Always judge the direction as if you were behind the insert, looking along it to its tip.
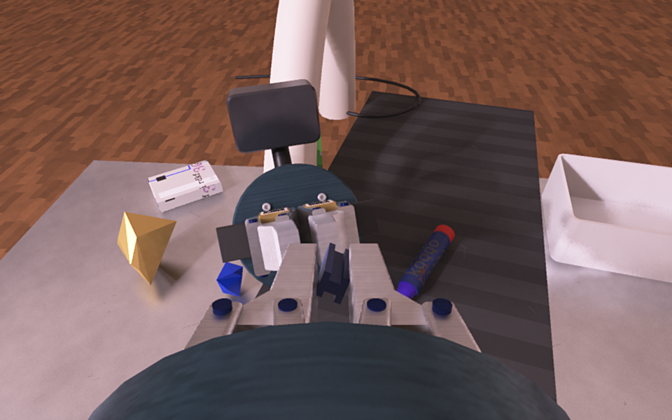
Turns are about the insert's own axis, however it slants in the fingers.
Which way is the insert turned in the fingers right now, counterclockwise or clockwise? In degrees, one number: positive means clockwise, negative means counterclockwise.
21.1
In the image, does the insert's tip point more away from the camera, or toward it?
Away
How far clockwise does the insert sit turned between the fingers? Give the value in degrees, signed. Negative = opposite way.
21.1
